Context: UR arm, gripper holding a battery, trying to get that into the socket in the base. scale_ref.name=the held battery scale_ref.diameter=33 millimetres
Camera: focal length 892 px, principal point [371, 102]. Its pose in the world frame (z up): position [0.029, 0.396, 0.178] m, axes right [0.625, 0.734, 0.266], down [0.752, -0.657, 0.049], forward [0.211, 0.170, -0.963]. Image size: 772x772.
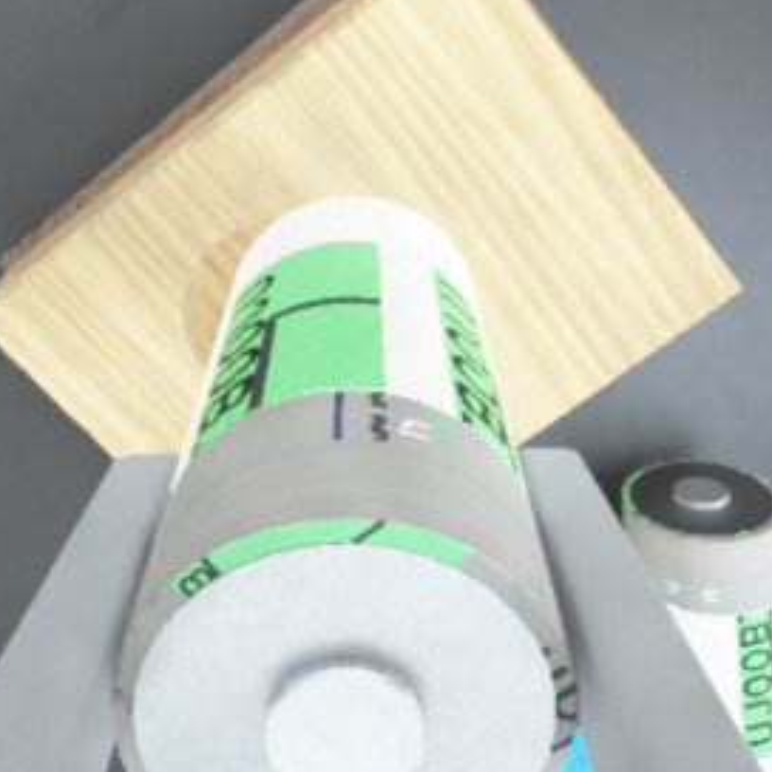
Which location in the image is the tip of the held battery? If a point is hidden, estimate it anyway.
[352, 309]
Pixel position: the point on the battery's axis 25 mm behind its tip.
[350, 417]
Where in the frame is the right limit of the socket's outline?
[389, 321]
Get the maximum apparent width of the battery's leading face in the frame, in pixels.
241
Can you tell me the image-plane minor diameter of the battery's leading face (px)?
218
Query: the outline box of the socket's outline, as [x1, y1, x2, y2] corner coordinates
[183, 219, 389, 406]
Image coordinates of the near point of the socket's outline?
[292, 219]
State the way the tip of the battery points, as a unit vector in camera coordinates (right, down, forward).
[-0.01, -0.25, 0.97]
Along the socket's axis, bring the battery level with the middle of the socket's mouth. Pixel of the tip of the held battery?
[351, 241]
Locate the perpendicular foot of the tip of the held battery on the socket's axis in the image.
[275, 394]
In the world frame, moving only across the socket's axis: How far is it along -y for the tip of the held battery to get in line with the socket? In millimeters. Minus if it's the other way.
15.8
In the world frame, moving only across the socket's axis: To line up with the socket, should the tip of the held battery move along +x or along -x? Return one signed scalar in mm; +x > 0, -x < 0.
3.4
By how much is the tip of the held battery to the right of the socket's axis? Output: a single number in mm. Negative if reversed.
9.8
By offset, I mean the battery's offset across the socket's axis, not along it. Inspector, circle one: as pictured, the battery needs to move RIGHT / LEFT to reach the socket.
Left
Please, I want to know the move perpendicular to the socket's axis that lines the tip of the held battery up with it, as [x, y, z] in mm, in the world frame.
[3.4, -15.8, -5.1]
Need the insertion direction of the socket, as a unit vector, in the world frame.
[0.00, 0.31, -0.95]
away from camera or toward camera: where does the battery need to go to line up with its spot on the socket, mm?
away from camera, 13.8 mm
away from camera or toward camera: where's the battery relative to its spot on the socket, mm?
toward camera, 13.8 mm
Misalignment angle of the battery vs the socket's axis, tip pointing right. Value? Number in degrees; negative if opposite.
1
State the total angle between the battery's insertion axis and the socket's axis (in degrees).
1
